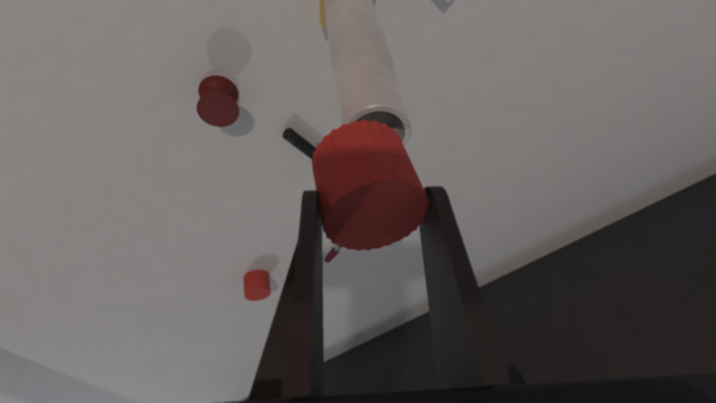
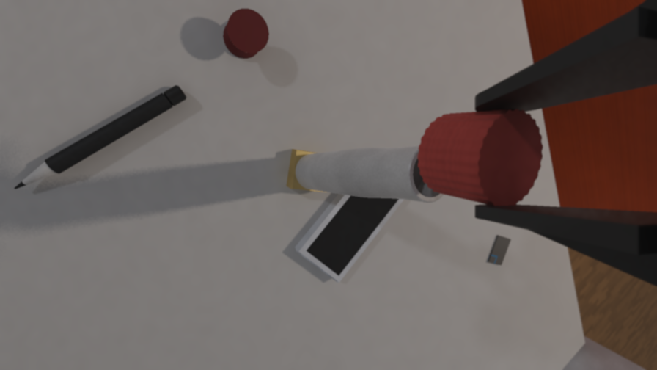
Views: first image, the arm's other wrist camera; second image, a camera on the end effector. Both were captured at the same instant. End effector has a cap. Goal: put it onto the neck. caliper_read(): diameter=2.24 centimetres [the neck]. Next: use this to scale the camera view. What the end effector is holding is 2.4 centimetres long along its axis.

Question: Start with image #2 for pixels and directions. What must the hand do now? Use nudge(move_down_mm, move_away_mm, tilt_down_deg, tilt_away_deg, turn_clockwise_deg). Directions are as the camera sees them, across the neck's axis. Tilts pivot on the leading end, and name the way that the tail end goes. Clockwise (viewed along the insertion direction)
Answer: nudge(7.0, 1.0, -6, 1, 0)
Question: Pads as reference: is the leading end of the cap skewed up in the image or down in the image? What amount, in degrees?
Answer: 9 degrees up
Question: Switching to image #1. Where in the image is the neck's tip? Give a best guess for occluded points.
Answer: (376, 135)
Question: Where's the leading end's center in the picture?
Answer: (358, 159)
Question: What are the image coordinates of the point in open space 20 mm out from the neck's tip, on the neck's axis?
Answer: (386, 179)
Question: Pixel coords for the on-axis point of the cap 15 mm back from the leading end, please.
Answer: (369, 195)
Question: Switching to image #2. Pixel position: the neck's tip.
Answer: (431, 173)
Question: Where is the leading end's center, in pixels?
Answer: (448, 154)
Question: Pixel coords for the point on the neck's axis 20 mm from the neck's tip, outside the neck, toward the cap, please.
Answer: (476, 174)
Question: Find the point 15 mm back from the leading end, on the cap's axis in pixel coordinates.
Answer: (486, 157)
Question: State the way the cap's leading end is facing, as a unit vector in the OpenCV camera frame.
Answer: [-0.43, -0.15, 0.89]
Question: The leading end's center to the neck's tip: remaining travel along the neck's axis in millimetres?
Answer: 9 mm
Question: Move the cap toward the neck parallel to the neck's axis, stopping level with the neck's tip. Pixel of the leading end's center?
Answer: (429, 155)
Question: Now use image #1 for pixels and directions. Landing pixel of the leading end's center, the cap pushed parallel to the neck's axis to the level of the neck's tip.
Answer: (355, 140)
